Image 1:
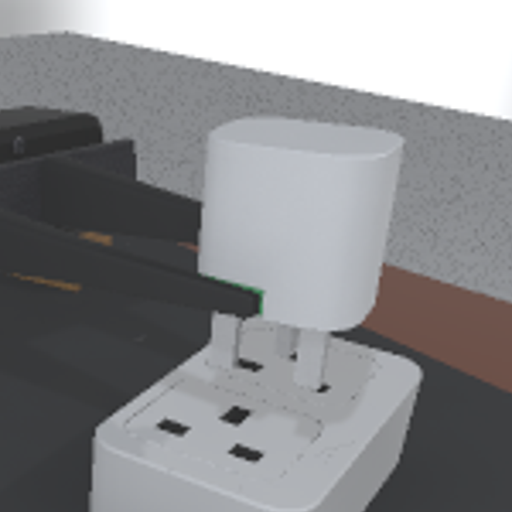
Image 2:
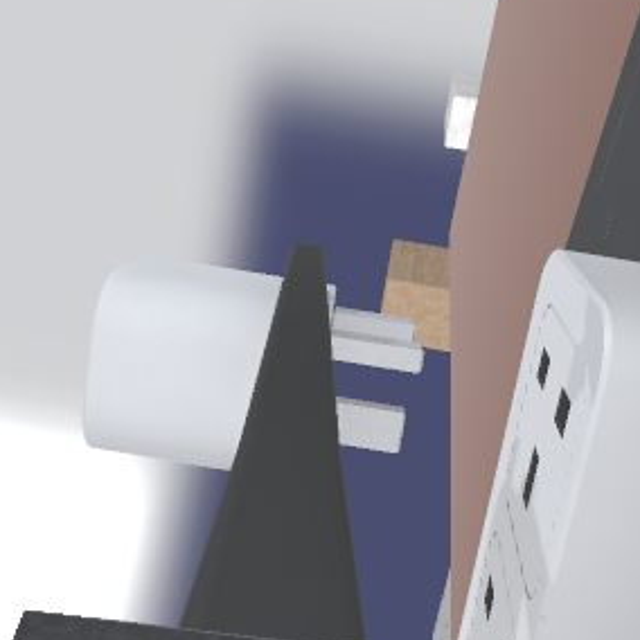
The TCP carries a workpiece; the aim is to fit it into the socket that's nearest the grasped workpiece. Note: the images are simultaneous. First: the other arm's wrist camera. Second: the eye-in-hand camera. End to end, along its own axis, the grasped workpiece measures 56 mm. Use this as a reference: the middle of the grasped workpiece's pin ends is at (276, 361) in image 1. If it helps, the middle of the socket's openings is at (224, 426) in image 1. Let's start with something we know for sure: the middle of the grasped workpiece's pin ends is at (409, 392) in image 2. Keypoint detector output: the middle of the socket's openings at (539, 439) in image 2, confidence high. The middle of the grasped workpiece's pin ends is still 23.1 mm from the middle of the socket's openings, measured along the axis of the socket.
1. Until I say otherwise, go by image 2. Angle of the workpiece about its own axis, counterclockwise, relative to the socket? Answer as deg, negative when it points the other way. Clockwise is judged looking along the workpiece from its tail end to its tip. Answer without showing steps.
5
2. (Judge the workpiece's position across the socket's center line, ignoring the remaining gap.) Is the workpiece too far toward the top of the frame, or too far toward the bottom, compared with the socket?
Too far toward the top
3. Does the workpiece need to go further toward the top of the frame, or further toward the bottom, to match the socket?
Further toward the bottom
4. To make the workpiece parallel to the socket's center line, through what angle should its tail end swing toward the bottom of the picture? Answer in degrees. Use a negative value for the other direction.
-1
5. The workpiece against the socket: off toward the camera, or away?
away
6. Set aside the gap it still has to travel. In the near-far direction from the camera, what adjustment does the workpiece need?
Move it nearer the camera.
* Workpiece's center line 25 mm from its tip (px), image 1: (288, 267)
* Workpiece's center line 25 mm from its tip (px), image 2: (278, 371)
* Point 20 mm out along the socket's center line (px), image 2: (426, 418)
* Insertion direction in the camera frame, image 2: [0.98, 0.17, -0.06]
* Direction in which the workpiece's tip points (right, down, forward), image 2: [0.99, 0.16, -0.02]
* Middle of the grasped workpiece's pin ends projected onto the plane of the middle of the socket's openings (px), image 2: (531, 414)
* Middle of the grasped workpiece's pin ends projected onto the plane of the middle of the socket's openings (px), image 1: (263, 439)
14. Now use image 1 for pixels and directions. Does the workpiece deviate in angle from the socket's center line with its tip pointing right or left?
Right
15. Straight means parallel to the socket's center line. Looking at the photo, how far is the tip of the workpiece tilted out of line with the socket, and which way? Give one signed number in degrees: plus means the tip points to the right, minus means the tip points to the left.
2°
